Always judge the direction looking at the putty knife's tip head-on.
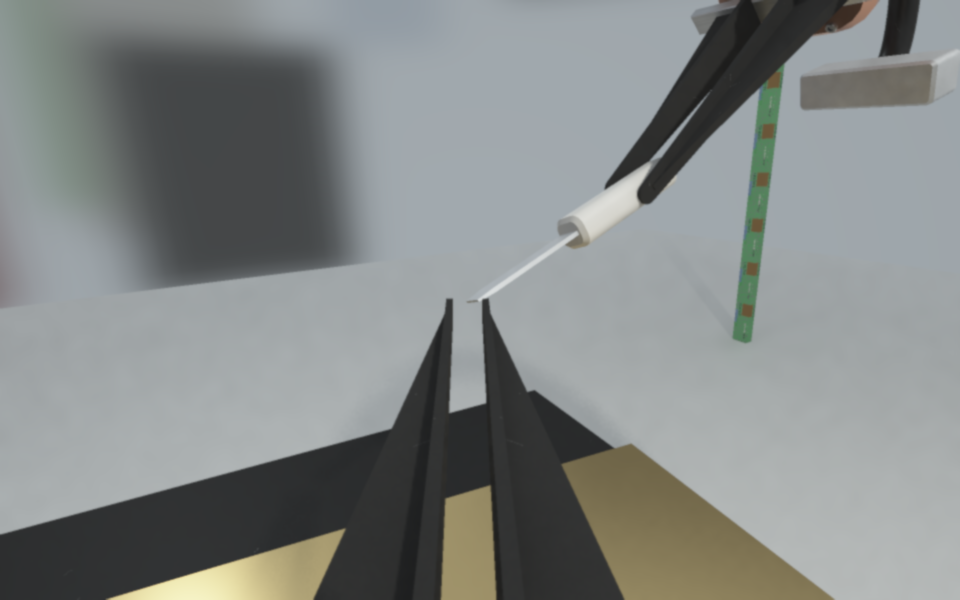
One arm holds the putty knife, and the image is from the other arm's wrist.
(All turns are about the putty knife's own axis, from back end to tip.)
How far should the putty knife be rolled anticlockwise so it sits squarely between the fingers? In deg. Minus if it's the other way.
-17
